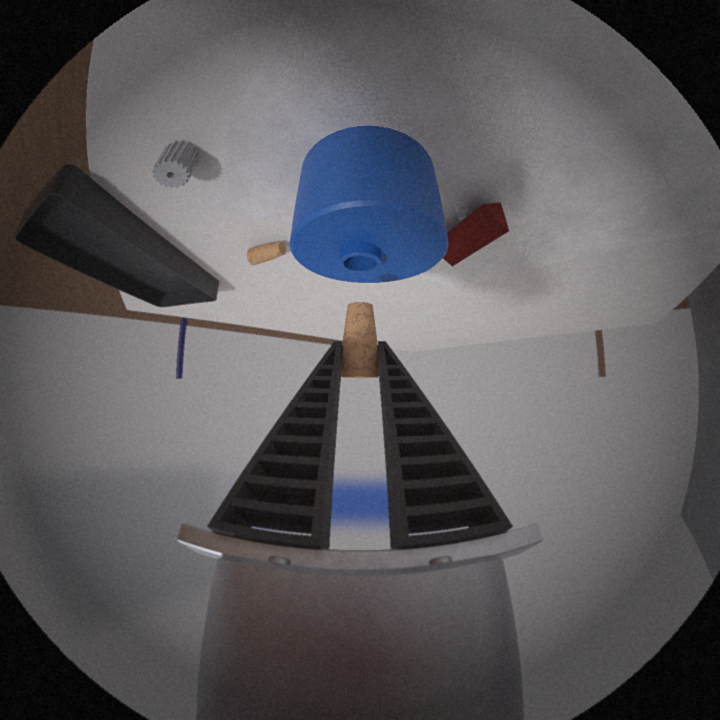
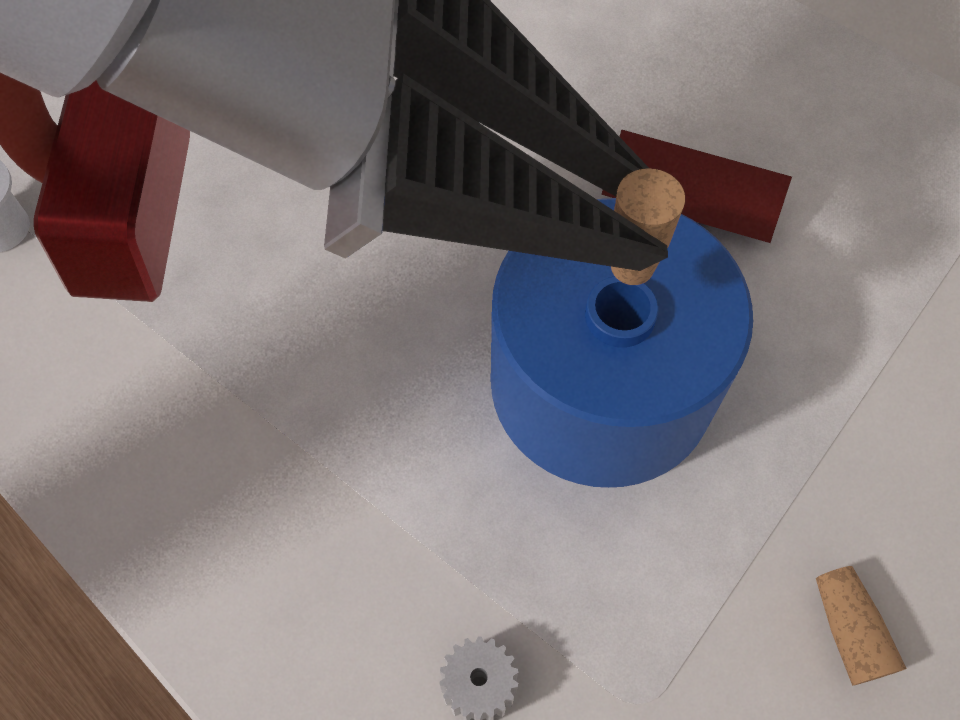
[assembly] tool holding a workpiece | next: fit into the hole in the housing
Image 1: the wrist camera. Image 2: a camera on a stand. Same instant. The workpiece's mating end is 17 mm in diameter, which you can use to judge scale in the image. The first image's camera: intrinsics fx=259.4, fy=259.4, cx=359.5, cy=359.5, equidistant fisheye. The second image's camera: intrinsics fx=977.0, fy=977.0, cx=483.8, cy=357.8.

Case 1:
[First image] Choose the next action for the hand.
It's lined up and straight, so push it straight in.

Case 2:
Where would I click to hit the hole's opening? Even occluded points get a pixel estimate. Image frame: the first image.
(360, 263)

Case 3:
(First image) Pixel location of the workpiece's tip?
(360, 306)

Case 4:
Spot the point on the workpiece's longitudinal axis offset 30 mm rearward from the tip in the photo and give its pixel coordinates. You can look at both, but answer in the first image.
(359, 365)

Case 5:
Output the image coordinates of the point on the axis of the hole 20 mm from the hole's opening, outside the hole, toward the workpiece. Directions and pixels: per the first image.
(359, 298)

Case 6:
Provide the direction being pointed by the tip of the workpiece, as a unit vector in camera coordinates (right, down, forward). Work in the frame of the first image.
[0.00, -0.99, 0.11]

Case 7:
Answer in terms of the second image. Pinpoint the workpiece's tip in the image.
(632, 266)

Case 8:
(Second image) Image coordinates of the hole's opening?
(622, 305)

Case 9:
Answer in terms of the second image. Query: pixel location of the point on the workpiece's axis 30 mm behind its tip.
(647, 208)

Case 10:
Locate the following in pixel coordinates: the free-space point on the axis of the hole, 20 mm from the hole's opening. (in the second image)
(631, 273)

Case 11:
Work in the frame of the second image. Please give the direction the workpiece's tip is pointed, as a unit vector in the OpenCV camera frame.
[0.00, 0.44, 0.90]

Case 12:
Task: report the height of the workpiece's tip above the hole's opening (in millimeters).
23.9 mm

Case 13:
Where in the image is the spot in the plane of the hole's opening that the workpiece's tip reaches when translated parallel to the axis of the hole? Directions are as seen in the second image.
(622, 305)

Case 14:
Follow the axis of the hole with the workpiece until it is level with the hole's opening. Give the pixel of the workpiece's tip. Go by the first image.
(360, 263)
